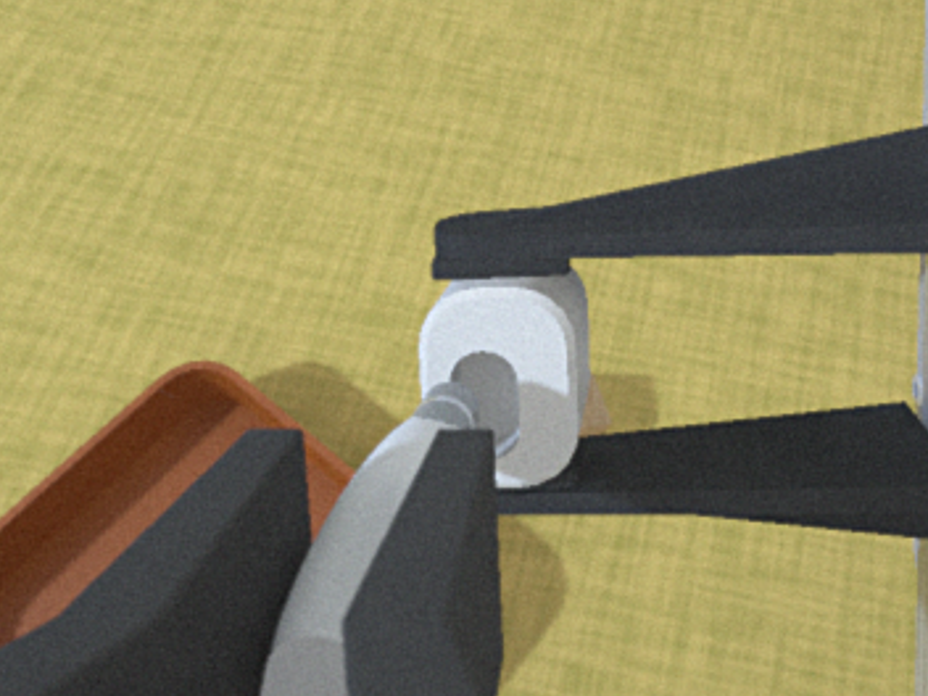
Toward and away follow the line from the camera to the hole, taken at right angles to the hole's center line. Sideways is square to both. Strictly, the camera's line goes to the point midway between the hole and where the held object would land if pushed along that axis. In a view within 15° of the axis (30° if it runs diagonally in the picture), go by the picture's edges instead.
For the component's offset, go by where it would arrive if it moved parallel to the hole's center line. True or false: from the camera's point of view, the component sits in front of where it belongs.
False

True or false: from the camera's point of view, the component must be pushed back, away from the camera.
False

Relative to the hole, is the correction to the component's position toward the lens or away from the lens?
Toward the lens

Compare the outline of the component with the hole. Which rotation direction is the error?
Clockwise

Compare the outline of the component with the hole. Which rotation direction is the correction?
Counterclockwise

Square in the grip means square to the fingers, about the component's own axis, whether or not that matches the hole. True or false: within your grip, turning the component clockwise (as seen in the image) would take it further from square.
True

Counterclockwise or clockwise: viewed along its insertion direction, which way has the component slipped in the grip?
It has slipped clockwise in the grip.

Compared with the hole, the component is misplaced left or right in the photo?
Left

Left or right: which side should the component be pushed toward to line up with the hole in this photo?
right

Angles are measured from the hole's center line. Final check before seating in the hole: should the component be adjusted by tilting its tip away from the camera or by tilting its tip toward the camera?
It should be adjusted by tilting its tip 3° away from the camera.

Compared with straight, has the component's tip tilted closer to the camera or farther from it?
Closer to the camera.
